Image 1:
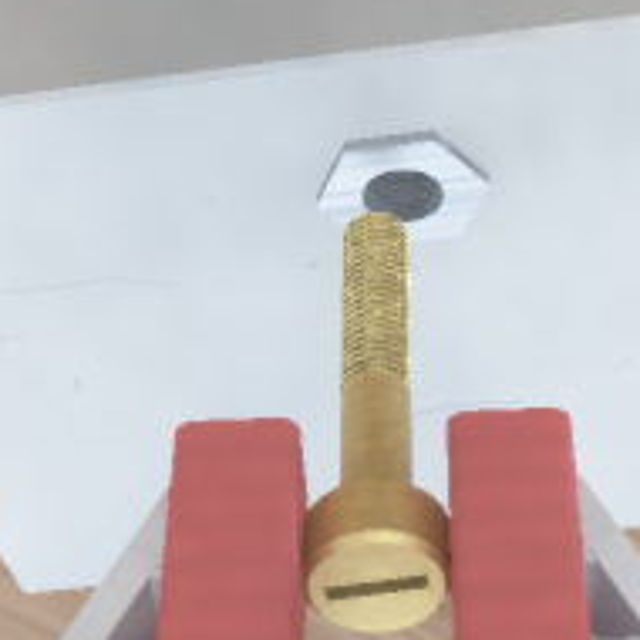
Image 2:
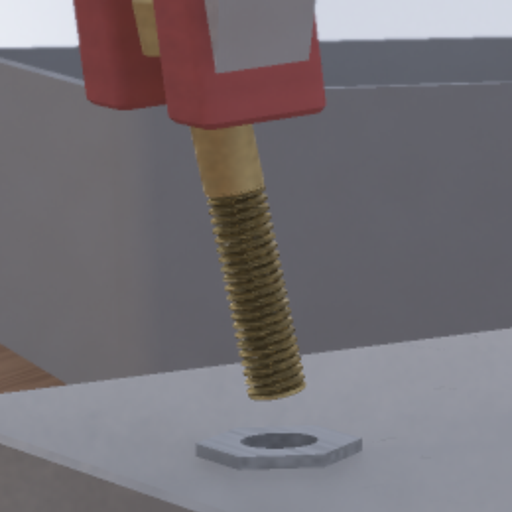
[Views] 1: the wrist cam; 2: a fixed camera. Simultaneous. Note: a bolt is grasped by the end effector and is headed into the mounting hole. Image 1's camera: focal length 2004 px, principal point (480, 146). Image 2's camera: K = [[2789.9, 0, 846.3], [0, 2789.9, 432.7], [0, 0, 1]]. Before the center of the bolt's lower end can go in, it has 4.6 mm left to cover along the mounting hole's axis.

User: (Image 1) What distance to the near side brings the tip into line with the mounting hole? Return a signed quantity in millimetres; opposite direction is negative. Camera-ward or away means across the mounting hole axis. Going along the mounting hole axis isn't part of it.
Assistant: -1
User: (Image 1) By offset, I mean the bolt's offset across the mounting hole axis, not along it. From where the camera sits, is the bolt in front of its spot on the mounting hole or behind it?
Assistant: in front
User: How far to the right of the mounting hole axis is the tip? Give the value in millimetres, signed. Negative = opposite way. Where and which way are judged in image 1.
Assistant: -2
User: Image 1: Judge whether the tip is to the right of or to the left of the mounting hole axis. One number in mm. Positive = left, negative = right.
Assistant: +2
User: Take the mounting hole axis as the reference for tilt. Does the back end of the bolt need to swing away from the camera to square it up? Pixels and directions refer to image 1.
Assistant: Yes
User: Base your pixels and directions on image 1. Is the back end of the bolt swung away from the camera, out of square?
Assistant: No
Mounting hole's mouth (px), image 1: (402, 196)
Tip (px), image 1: (375, 235)
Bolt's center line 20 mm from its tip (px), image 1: (376, 426)
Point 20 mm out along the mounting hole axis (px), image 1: (407, 412)
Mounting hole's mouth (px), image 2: (279, 440)
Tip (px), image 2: (277, 392)
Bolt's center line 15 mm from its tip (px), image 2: (240, 216)
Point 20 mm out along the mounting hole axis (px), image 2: (272, 202)
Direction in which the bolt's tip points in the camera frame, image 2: [0.14, 0.94, 0.30]
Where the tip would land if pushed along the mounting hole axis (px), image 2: (279, 446)
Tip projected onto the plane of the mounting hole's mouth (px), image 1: (374, 189)
